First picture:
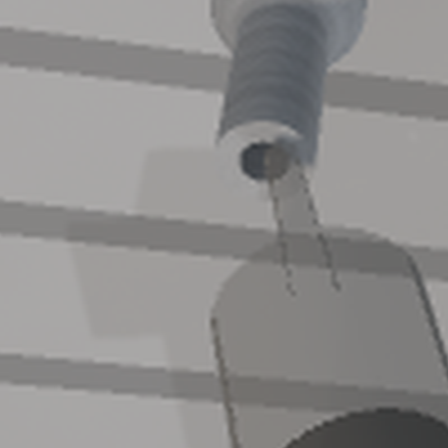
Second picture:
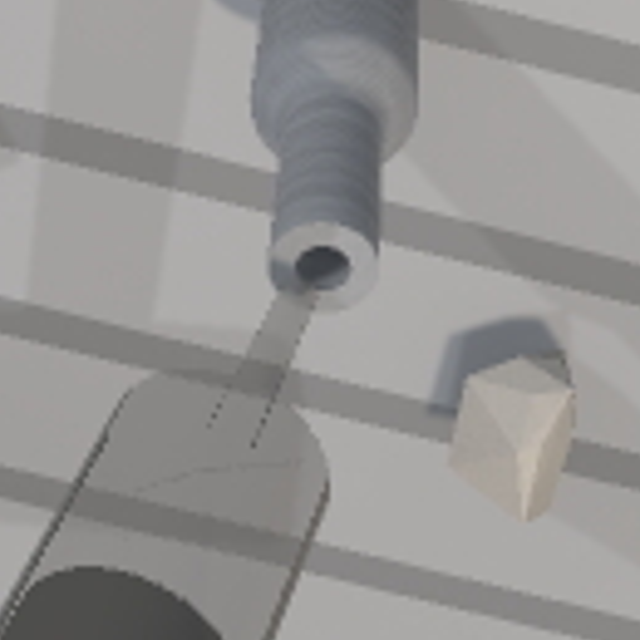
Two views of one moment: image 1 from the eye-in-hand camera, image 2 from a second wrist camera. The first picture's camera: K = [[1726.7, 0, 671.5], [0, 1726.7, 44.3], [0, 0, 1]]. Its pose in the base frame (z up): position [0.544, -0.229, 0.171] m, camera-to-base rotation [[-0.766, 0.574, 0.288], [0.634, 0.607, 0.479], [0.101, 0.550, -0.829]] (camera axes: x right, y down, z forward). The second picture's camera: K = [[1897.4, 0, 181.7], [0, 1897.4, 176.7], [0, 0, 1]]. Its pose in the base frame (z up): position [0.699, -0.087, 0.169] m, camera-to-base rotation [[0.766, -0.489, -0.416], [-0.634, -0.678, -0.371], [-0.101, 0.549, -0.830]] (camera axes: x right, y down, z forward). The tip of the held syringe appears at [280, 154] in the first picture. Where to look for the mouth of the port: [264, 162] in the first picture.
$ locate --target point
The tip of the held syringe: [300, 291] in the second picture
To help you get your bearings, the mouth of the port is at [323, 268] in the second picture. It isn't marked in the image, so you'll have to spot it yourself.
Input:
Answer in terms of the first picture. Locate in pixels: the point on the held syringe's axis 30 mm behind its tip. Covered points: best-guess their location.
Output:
[330, 354]

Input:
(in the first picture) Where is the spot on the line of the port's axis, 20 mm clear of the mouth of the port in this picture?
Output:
[243, 294]

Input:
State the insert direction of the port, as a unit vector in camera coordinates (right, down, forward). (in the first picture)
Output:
[-0.10, -0.55, 0.83]

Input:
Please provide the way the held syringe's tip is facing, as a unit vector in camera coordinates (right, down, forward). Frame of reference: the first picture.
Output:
[-0.32, -0.52, 0.79]

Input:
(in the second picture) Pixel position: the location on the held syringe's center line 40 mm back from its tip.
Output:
[153, 598]

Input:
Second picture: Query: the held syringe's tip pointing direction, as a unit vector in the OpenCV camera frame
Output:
[0.32, -0.52, 0.79]

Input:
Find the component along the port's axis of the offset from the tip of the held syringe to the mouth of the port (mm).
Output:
1.3 mm

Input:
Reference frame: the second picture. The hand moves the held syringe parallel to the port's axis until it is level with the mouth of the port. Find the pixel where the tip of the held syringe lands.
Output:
[301, 283]

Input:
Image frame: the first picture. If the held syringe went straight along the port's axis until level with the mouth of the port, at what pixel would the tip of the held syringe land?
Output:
[281, 146]

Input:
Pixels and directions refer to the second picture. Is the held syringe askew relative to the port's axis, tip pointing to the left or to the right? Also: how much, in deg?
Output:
right, 13 degrees

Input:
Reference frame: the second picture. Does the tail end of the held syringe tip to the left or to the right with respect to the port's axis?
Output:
left

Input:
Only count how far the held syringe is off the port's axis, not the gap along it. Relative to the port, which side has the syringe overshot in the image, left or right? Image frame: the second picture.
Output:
Left

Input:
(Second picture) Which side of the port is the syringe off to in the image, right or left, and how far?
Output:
Left, 1.9 mm

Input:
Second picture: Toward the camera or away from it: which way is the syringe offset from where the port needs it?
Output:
Away

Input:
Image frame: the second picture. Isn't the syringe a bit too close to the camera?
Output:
No
